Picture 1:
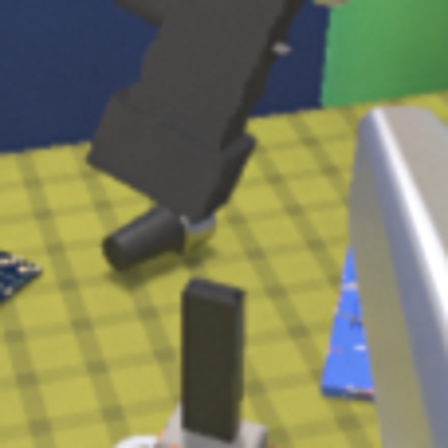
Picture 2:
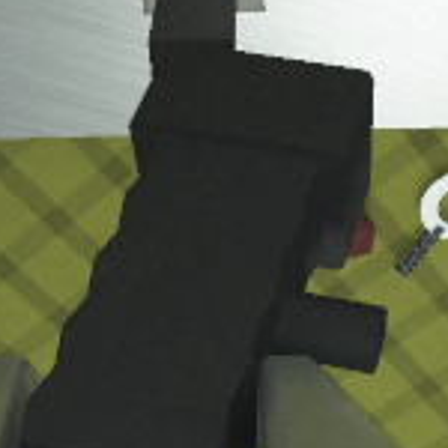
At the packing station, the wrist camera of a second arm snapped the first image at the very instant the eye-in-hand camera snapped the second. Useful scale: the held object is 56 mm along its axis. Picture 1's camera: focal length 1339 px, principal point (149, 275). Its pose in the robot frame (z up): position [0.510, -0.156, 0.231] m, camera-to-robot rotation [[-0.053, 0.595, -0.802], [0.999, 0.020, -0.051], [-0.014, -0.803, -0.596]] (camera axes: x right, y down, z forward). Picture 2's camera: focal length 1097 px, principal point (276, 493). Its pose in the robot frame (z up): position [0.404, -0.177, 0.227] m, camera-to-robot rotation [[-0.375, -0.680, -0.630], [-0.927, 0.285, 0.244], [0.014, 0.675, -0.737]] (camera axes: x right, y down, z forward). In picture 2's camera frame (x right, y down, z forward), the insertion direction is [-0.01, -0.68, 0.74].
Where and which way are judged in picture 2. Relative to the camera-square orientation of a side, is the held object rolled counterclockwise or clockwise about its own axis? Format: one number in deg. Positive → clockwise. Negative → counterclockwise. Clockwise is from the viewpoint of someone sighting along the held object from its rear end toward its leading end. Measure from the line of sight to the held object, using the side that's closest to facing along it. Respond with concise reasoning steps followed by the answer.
Across its leading end, its midline runs from (176, 102) to (373, 133)
Square to the camera, that would run from (178, 74) to (366, 159)
So it's rolled about 20° counterclockwise
Answer: -20
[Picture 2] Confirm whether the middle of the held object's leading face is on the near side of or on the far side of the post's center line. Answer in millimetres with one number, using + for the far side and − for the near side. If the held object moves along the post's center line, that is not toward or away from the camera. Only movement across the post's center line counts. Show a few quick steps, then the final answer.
Picture 2: leading end at (273, 117), post at (191, 62)
Picture 1: leading end at (158, 182), post at (214, 286)
Let g be the gap along the axis, d the offset away from picture 2's camera, and s the offset to the right in picture 2
s ≈ 7.3 mm
In picture 2 it looks 3.2 mm out along the axis: 0.36 g + 0.93 d - 0.09 s = 3.2
In picture 1 it looks 12.8 mm out along the axis: 0.8 g + 0.54 d + 0.27 s = 12.8
Solving: g = 14.5 mm, d = -1.5 mm
Answer: -1.5
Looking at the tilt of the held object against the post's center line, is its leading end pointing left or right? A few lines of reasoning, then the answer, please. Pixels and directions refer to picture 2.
Leading end at (273, 117)
30 mm back along its center line: (154, 414)
If it were straight, that would be at (279, 325)
The difference has a component of 121.2 px left
At about 15.48 px/mm, that's 121.2 / 15.48 = 7.8 mm
Its rear end leans asin(7.8 / 30) = 15° that way, so its leading end points right
Answer: Right
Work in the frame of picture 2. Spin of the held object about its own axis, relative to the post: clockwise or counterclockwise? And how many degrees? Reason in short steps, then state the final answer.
Across its leading end, its midline runs from (176, 102) to (373, 133)
Matched to the post, that would run from (176, 103) to (373, 132)
So it's rolled about 1° clockwise
Answer: Clockwise, 1 degree
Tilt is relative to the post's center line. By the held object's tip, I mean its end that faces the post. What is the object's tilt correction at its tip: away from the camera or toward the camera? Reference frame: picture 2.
The tip needs 19° away from the camera.
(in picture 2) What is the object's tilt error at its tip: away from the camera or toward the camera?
The tip is off by 19° toward the camera.
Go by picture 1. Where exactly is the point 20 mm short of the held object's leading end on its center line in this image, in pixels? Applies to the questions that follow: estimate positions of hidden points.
(220, 38)
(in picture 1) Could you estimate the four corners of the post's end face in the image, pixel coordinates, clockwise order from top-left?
(195, 276), (239, 287), (233, 296), (188, 285)
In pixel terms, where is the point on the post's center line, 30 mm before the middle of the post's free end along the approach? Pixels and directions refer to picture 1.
(217, 81)
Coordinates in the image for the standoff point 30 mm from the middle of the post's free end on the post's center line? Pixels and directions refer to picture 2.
(173, 223)
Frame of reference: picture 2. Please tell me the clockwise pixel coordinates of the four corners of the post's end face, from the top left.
(156, 51), (224, 49), (225, 72), (158, 74)
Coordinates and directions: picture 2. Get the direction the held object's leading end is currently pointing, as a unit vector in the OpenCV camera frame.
[0.27, -0.84, 0.47]
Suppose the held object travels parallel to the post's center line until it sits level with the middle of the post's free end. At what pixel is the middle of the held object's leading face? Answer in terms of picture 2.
(271, 49)
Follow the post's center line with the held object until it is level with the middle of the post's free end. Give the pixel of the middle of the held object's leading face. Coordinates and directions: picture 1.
(159, 277)
